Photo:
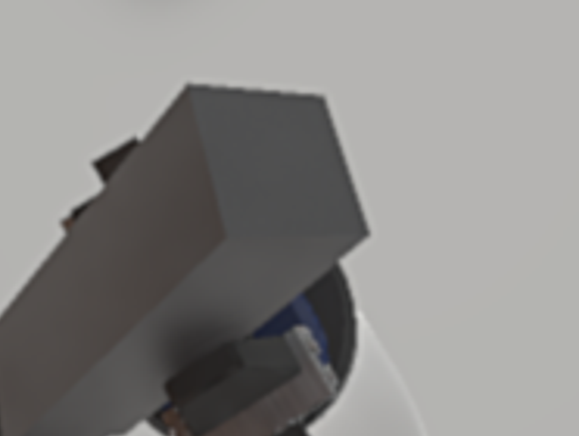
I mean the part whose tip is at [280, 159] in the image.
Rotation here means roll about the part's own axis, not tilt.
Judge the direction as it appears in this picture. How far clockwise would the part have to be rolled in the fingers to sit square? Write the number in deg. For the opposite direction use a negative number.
-18
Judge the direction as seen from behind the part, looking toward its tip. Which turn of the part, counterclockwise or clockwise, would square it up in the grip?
clockwise
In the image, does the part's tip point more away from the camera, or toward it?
toward
